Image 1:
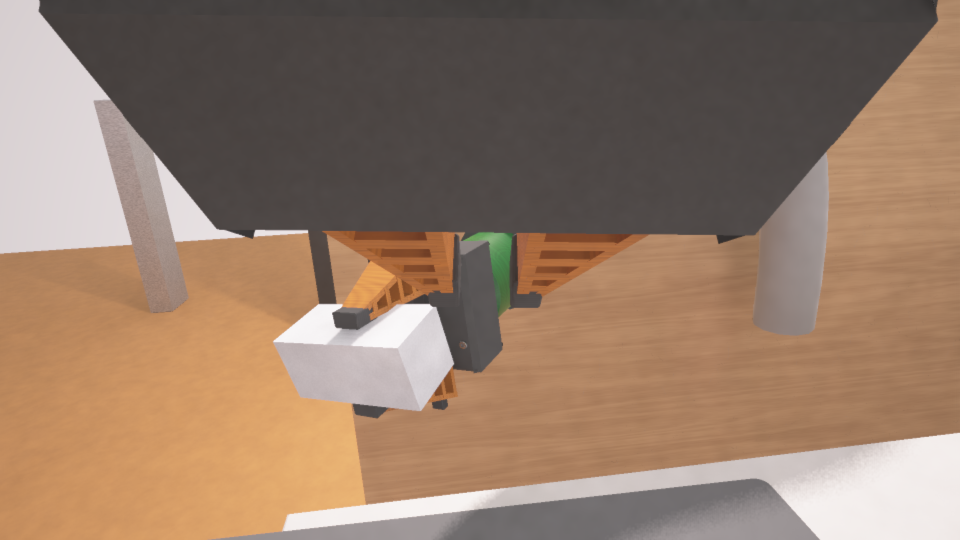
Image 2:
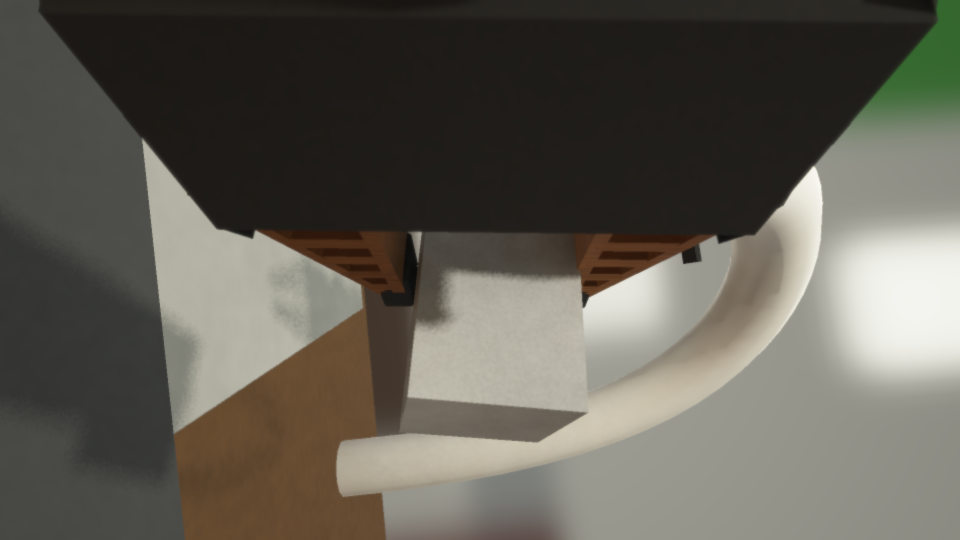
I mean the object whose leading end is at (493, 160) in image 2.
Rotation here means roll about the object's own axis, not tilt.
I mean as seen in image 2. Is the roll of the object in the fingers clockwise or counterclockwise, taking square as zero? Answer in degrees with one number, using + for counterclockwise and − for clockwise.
-11
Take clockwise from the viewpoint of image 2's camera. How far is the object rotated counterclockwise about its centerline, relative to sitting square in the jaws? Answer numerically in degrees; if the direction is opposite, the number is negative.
-11
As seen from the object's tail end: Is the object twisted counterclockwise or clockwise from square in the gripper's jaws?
clockwise
